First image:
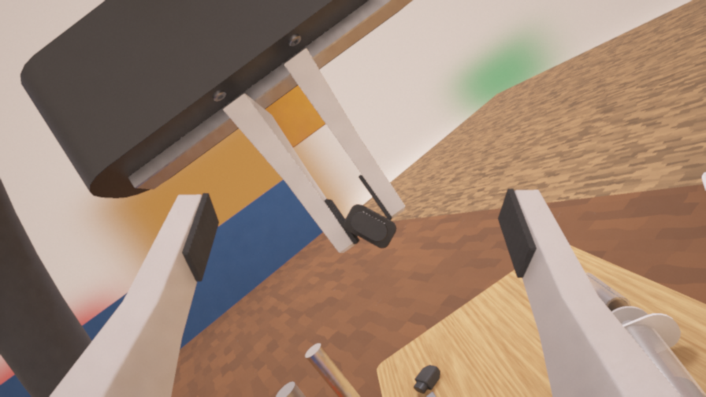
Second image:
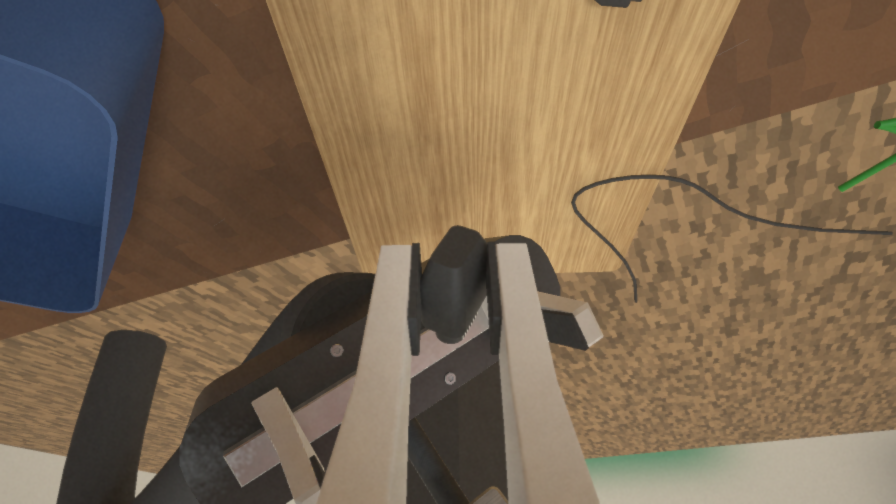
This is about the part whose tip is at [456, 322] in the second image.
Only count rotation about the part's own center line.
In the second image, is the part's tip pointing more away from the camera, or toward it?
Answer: Away
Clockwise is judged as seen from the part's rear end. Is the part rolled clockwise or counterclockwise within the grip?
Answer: Clockwise
